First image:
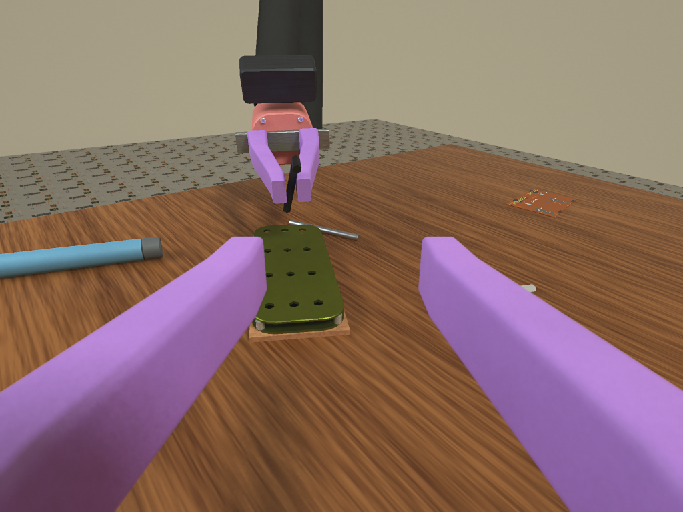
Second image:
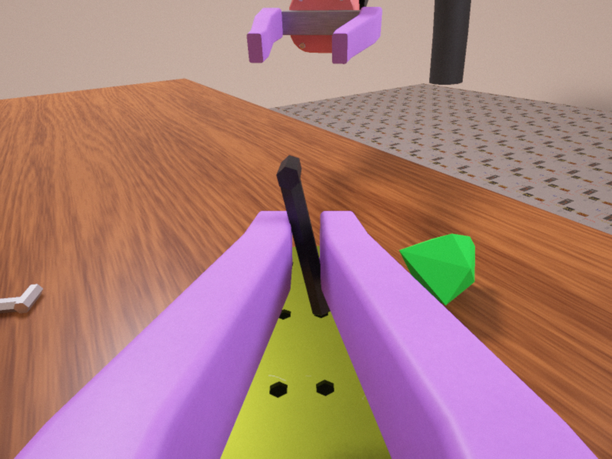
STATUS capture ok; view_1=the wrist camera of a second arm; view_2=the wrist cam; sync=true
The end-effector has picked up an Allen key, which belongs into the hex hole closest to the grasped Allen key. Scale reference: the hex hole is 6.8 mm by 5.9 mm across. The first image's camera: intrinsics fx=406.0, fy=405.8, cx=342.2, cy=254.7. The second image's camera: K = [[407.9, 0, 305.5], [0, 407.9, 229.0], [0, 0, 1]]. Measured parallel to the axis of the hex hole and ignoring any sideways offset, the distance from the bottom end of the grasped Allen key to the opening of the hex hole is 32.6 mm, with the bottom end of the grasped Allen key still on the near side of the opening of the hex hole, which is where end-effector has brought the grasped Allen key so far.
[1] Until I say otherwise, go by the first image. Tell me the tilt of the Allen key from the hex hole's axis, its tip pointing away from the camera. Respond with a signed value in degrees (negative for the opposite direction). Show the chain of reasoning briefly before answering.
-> If it were straight, the Allen key would be seen about 69° from end-on
It's seen about 61° from end-on
Its rear end leans 69 - 61 = 8° toward the camera, so its tip points away from the camera
Answer: 8

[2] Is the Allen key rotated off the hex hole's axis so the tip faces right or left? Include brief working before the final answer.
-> Tip at [286, 210]
30 mm back along its center line: [293, 174]
If it were straight, that would be at [285, 171]
The difference has a component of 7.7 px right
At about 1.41 px/mm, that's 7.7 / 1.41 = 5.5 mm
Its rear end leans asin(5.5 / 30) = 11° that way, so its tip points left
Answer: left
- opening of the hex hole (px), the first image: [287, 249]
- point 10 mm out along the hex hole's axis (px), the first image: [287, 238]
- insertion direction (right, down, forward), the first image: [-0.04, 0.89, 0.46]
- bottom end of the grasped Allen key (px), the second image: [321, 310]
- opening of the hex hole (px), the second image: [325, 387]
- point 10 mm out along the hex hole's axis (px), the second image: [324, 365]
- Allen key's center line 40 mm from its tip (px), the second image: [289, 177]
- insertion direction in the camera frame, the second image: [0.05, 0.88, 0.47]
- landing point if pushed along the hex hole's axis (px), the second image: [324, 389]
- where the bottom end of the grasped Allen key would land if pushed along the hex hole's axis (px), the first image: [287, 249]
